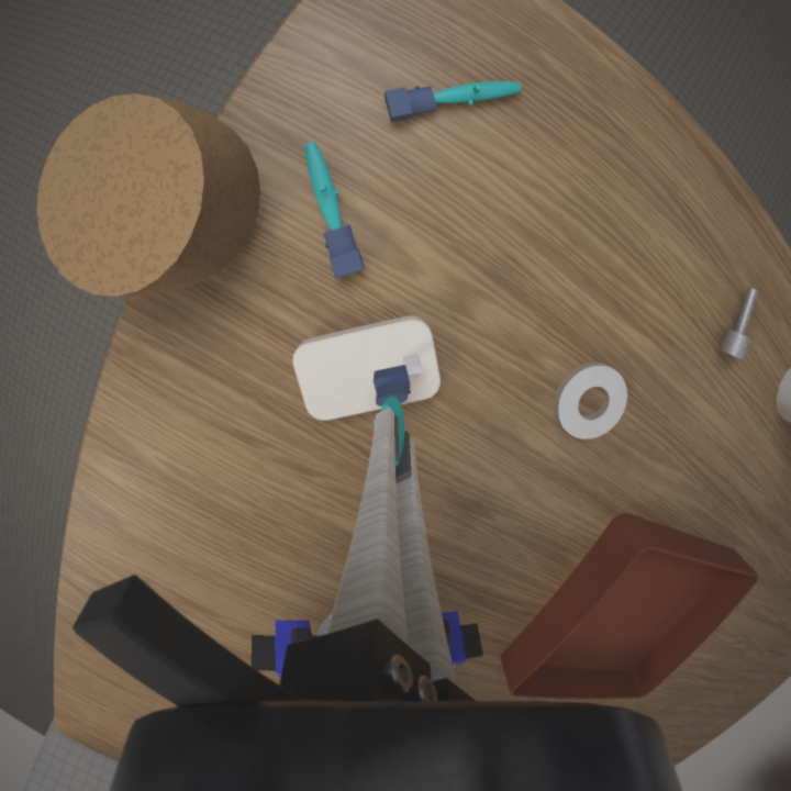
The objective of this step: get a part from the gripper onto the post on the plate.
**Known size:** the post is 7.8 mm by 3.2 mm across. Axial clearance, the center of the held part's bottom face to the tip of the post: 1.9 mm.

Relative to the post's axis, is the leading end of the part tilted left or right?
right
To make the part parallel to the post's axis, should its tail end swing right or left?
right
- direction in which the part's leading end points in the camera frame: [0.00, -0.44, 0.90]
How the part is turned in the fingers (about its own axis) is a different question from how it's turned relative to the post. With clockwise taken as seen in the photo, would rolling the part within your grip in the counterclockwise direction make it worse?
No
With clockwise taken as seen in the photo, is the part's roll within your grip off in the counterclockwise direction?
No
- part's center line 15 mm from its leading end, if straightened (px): [393, 389]
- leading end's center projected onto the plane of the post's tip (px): [391, 376]
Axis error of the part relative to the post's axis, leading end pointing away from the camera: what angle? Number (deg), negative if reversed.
-4
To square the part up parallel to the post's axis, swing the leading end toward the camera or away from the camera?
away
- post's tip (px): [414, 370]
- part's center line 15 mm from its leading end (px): [391, 391]
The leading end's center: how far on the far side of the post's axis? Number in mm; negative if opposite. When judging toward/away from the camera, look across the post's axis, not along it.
0.5
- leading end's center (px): [392, 377]
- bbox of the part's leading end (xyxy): [373, 364, 410, 390]
